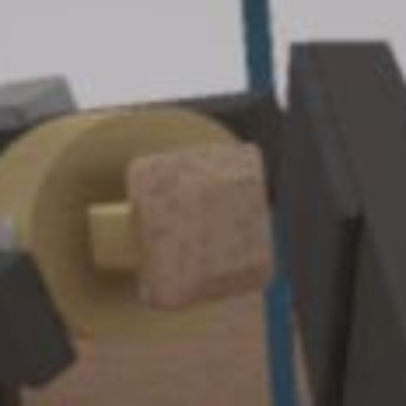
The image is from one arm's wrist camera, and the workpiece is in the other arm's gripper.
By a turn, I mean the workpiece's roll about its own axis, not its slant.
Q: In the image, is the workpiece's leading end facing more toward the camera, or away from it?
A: Toward
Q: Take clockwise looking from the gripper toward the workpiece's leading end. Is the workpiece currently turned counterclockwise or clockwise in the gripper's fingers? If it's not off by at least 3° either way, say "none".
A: Counterclockwise
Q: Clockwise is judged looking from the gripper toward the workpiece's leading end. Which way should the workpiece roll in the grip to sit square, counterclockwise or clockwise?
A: Clockwise
